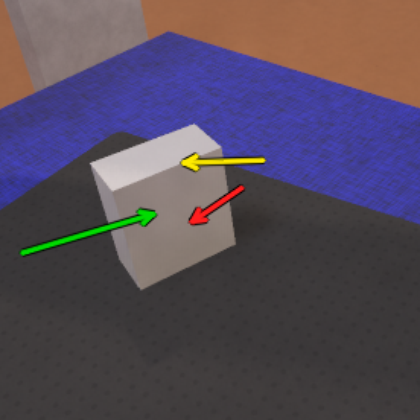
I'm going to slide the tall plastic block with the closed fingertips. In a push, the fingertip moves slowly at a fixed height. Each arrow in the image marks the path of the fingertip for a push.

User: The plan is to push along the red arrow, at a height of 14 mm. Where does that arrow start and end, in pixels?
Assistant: From (241, 188) to (192, 221)

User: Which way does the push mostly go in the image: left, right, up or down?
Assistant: left

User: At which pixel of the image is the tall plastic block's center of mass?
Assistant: (167, 206)

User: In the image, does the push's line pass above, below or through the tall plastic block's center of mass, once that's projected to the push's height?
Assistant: Through it

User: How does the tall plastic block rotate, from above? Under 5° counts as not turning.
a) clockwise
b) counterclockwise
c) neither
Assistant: c
